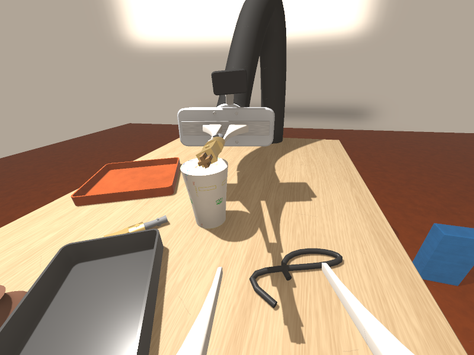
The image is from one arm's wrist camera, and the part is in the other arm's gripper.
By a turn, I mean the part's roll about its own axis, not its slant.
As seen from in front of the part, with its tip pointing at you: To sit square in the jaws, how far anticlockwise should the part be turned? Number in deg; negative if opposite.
-25
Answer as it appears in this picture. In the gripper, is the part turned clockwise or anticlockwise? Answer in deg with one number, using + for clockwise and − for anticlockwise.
-25
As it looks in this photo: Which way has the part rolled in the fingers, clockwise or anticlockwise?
Anticlockwise
